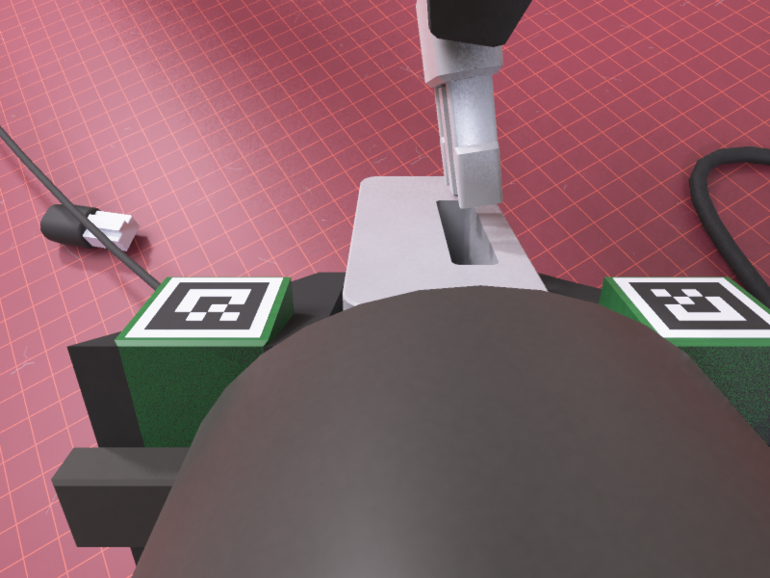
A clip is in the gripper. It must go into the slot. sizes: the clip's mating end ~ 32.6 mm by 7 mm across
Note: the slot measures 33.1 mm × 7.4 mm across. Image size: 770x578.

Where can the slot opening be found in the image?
(463, 227)
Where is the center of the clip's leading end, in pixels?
(470, 191)
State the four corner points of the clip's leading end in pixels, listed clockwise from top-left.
(445, 183), (477, 178), (503, 202), (461, 209)
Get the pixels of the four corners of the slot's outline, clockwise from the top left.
(435, 200), (471, 200), (500, 264), (452, 264)
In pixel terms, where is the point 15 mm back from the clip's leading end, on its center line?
(461, 109)
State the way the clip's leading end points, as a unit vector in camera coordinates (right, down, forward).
[0.15, 0.94, 0.31]
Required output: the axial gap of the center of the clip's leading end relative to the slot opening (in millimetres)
5 mm
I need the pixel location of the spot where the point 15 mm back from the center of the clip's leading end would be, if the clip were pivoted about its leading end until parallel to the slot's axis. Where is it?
(476, 109)
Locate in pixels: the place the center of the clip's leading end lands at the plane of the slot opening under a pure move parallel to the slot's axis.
(468, 216)
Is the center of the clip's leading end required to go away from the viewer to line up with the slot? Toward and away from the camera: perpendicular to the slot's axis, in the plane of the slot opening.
no
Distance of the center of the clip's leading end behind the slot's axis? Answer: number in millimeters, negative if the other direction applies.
6
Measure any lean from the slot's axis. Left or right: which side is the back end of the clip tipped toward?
Left
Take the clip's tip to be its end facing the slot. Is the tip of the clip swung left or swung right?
It's swung right.
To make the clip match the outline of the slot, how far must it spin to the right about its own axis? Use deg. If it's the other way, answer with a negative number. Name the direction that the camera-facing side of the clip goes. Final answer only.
0
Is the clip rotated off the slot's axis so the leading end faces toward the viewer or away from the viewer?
toward
